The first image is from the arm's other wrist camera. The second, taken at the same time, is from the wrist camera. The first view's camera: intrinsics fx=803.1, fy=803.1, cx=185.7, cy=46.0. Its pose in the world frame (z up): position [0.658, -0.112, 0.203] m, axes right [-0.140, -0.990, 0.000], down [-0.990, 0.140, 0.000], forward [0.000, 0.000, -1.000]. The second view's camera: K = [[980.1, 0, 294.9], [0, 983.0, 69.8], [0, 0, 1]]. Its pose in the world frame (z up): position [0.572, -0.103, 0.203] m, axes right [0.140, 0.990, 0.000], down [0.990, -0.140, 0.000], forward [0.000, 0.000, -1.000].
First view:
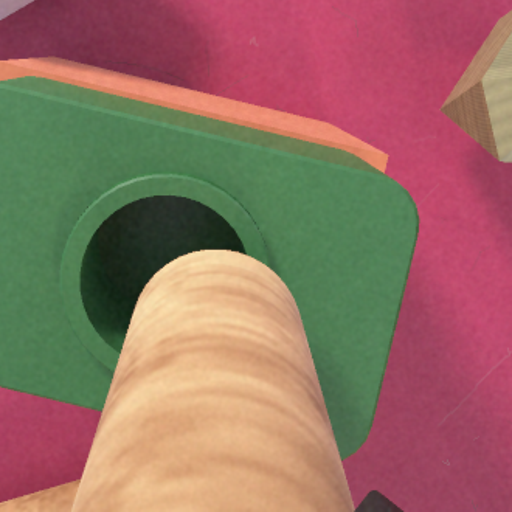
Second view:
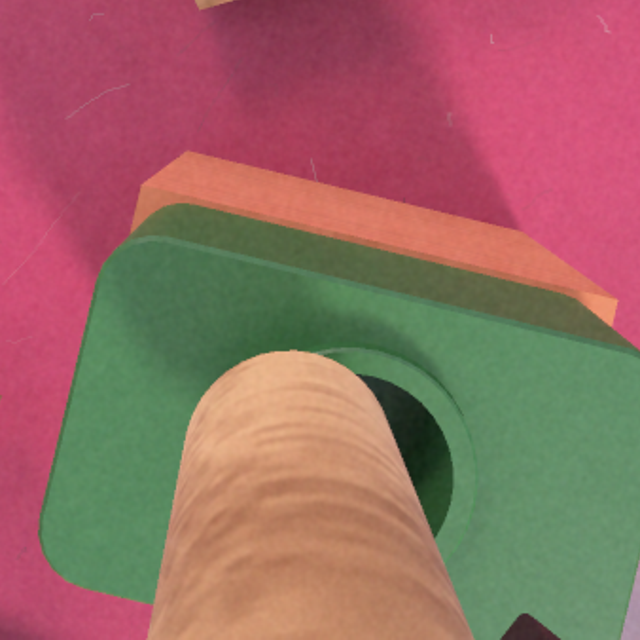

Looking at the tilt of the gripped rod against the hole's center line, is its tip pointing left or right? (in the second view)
left

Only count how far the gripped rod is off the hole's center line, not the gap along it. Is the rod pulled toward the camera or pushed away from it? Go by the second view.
pulled

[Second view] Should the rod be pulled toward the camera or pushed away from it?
pushed

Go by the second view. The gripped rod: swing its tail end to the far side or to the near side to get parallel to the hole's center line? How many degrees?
1° to the far side
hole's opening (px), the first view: (165, 280)
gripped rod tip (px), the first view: (216, 334)
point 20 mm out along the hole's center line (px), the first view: (161, 326)
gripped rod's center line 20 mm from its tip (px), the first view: (215, 397)
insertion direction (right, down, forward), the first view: [0.00, 0.00, 1.00]
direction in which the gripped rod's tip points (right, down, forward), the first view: [0.04, -0.01, 1.00]
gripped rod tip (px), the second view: (288, 455)
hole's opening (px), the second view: (348, 478)
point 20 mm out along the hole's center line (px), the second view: (359, 558)
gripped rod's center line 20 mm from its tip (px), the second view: (295, 534)
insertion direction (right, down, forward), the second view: [0.00, 0.00, 1.00]
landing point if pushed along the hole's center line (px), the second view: (288, 433)
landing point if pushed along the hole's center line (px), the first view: (214, 317)

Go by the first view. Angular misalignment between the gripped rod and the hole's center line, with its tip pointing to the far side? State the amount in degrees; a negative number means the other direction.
-1

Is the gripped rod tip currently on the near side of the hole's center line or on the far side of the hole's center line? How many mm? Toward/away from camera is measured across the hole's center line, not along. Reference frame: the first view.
6 mm to the far side

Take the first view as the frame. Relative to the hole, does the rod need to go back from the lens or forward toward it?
Forward toward the lens, 6 mm.
